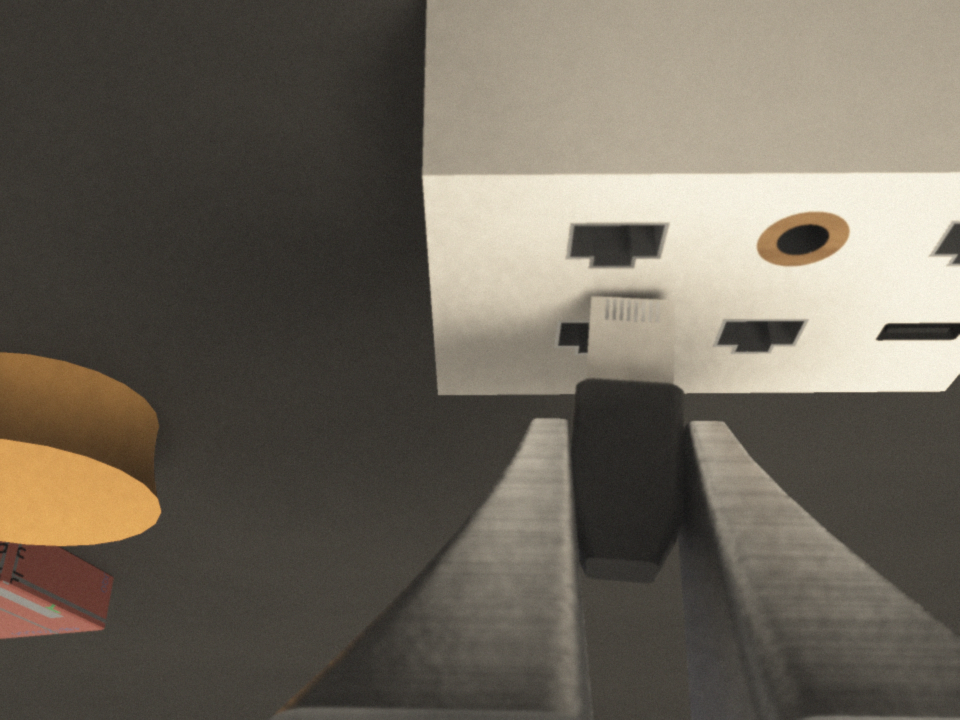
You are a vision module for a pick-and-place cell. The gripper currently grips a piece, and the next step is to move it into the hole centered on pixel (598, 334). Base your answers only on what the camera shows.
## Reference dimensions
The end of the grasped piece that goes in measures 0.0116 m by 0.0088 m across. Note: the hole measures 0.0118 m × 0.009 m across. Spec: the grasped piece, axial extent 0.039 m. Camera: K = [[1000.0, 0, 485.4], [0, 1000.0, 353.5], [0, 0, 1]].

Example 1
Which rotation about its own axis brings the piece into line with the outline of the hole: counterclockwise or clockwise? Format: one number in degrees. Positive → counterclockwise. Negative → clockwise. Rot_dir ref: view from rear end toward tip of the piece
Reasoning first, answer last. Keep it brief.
Across its tip, its midline runs from (590, 308) to (672, 312)
Matched to the hole, that would run from (591, 306) to (672, 314)
So it's rolled about 4° counterclockwise
Answer: -4
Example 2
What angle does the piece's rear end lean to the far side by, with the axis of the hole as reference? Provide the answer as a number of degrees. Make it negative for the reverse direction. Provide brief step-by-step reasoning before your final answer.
If it were straight, the piece would be seen about 57° from end-on
It's seen about 56° from end-on
Its rear end leans 57 - 56 = 1° to the near side, so its tip points to the far side
Answer: -1
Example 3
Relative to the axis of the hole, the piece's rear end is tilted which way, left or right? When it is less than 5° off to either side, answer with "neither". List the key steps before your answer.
Tip at (631, 310)
30 mm back along its center line: (623, 505)
If it were straight, that would be at (652, 506)
The difference has a component of 28.2 px left
At about 7.89 px/mm, that's 28.2 / 7.89 = 3.6 mm
Its rear end leans asin(3.6 / 30) = 7° that way, so its tip points right
Answer: left
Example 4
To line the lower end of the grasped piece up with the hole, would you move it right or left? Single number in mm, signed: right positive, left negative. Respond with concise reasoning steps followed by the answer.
Tip at (631, 310), hole at (598, 334)
Gap along the axis ≈ 2.1 mm
Pushed straight in, it lands at (630, 298)
Its miss has a component of 35.2 px right
Scale that way ≈ 6.8 px/mm
Offset = 35.2 / 6.8 = 5.2 mm
Answer: -5.2
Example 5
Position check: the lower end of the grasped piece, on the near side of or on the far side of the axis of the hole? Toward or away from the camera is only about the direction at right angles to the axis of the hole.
near side
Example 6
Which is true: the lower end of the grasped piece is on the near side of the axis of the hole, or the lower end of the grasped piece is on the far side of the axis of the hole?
near side
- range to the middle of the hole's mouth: 15.4 cm
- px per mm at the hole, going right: 6.6
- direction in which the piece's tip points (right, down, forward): [0.11, -0.85, 0.51]
